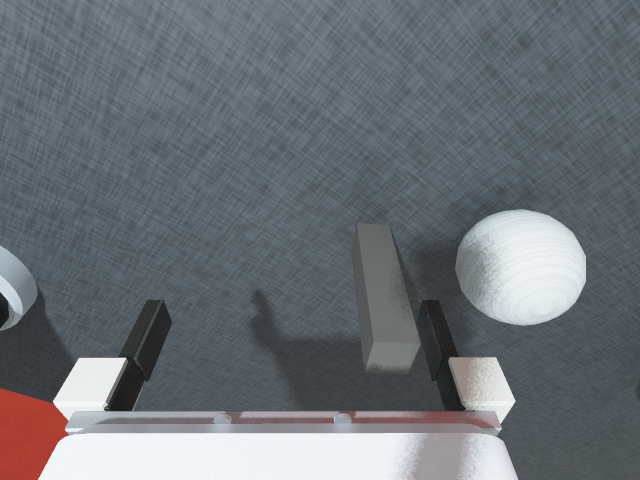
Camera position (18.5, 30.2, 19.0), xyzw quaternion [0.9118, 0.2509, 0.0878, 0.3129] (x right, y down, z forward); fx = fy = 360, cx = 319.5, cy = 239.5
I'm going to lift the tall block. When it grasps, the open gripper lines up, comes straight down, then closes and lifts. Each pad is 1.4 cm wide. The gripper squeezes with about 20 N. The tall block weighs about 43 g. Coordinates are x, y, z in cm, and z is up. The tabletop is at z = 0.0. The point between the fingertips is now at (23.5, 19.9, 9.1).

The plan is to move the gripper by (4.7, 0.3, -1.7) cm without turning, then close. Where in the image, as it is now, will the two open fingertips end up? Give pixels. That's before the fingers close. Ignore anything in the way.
(277, 313) and (489, 313)

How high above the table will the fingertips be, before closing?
7.4 cm

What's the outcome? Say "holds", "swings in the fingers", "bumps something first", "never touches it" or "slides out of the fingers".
holds

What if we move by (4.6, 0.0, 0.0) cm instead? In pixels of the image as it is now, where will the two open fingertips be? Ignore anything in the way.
(269, 345) and (497, 345)

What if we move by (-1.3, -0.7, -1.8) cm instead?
(148, 277) and (377, 277)

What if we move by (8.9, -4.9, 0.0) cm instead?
(301, 415) and (484, 415)

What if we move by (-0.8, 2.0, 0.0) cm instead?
(162, 272) and (438, 272)
